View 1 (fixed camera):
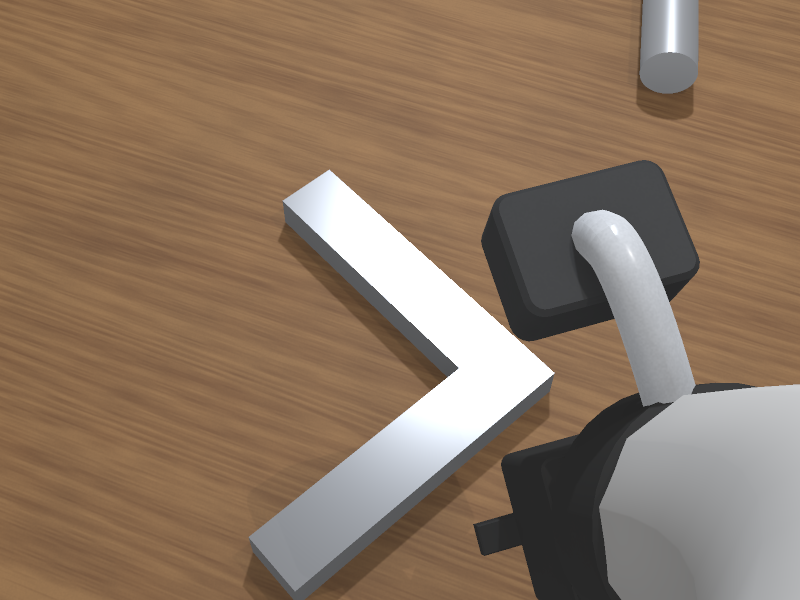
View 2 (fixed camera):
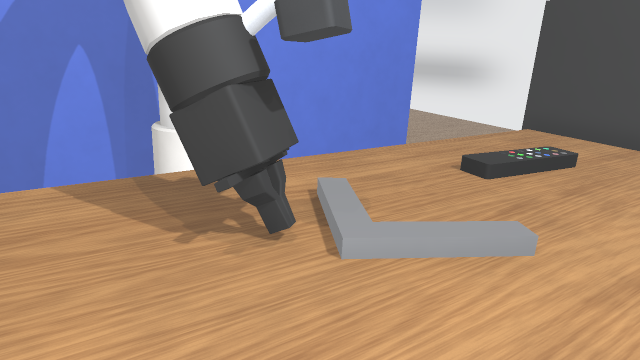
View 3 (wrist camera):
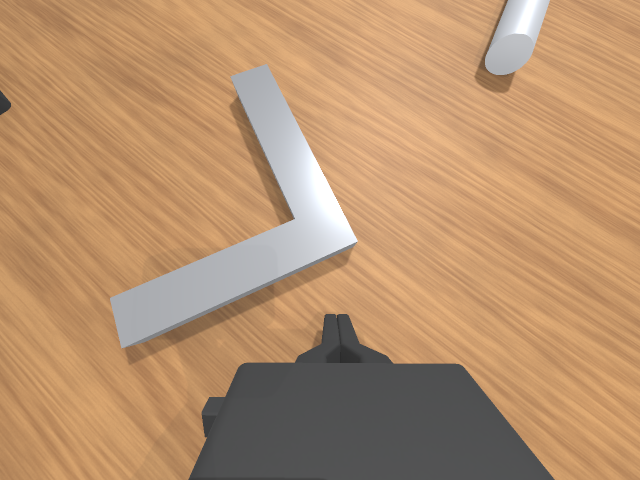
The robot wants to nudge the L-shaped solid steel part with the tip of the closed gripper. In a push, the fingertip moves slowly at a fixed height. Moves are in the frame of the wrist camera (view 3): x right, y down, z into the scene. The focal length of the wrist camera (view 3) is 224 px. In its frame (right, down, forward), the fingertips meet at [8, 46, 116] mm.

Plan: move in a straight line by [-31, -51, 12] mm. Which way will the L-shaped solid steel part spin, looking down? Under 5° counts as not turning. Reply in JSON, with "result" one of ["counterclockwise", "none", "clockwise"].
{"result": "none"}

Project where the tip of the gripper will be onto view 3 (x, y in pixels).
[280, 231]

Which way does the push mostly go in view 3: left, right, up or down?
up

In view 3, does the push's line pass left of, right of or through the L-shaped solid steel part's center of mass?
Through it

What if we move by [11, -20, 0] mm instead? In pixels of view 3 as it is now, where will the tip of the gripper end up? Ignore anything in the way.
[356, 290]
